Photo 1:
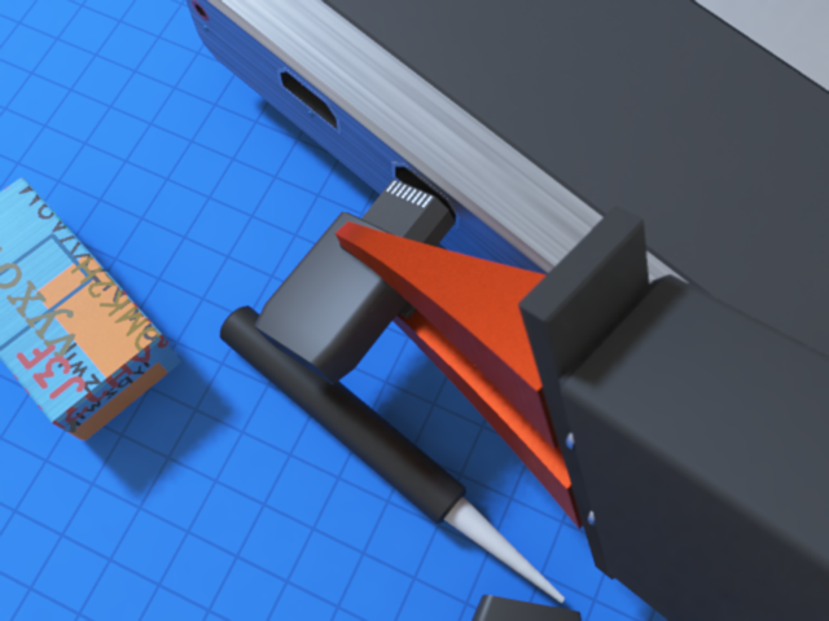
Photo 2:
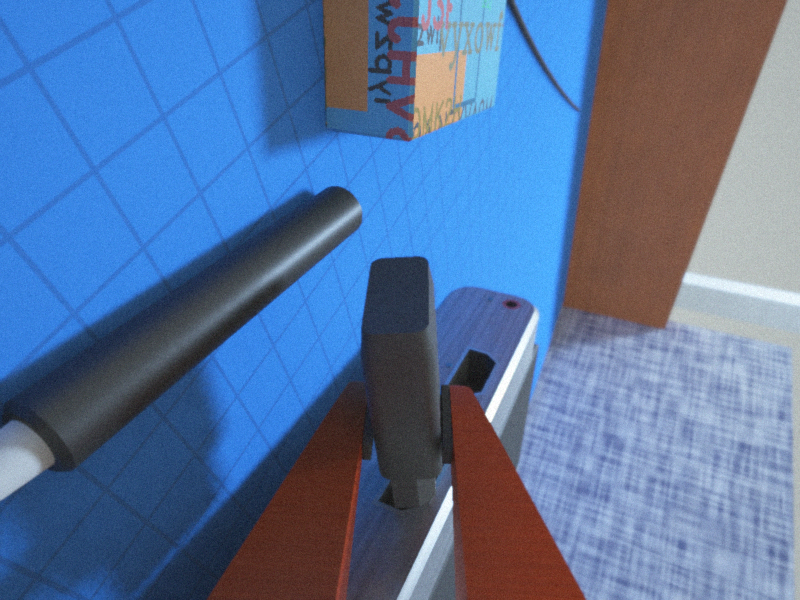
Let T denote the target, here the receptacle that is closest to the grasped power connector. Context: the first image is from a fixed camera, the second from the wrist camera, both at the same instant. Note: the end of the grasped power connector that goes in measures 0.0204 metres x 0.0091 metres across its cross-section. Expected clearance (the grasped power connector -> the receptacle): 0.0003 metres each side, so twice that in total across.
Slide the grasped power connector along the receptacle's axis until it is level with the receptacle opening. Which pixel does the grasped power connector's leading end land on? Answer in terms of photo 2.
(415,475)
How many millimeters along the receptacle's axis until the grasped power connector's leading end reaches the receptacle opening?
2.1 mm
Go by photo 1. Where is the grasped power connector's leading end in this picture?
(420,198)
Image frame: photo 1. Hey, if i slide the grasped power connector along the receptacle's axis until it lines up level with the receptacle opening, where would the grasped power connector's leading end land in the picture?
(425,192)
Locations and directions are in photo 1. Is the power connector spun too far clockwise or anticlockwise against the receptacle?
anticlockwise
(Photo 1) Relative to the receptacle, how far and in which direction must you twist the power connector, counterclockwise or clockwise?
Twist it 23.0° clockwise.
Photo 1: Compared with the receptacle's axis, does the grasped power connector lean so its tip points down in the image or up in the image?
up
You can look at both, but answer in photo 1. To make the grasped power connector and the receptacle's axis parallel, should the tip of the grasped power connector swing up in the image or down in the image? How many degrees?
6.2° down
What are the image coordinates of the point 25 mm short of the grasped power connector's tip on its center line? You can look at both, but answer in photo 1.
(360,272)
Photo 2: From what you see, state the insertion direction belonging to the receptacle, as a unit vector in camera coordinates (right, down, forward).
[0.00, 0.85, 0.53]
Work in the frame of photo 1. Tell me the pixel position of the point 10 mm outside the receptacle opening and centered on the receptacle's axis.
(398,218)
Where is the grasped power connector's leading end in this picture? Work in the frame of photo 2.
(416,469)
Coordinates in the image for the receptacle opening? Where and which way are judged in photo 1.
(425,192)
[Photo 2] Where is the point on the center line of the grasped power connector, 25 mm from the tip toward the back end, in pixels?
(408,394)
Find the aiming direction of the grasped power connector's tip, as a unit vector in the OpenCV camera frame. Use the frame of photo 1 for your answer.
[0.60, -0.77, 0.23]
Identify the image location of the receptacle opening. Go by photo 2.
(416,475)
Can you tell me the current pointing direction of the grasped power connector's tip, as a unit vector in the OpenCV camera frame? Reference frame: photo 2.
[0.08, 0.81, 0.58]
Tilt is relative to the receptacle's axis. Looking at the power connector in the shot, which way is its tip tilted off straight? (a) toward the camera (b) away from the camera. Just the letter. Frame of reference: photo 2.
b
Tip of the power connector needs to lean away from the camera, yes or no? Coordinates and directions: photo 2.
No
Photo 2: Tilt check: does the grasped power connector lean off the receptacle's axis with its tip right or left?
right
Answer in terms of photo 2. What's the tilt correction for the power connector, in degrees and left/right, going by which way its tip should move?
4.8° left
